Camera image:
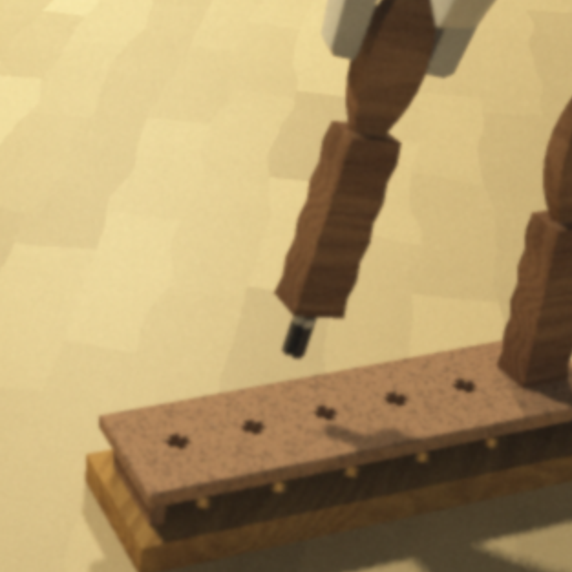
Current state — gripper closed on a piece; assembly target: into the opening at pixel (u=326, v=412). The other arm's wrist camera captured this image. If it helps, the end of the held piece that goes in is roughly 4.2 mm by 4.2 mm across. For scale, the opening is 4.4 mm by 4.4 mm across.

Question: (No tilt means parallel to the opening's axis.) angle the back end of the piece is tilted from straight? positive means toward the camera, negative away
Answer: -6°
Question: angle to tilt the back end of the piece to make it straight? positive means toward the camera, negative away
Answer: +6°
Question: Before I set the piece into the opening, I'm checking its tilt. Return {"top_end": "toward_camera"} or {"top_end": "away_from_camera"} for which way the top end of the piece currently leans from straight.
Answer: {"top_end": "away_from_camera"}
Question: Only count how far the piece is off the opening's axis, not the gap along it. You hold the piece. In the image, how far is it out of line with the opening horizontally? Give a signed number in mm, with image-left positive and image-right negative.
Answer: +7.8 mm
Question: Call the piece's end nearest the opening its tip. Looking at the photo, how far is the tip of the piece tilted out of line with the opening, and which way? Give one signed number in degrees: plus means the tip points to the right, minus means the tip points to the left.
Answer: -10°
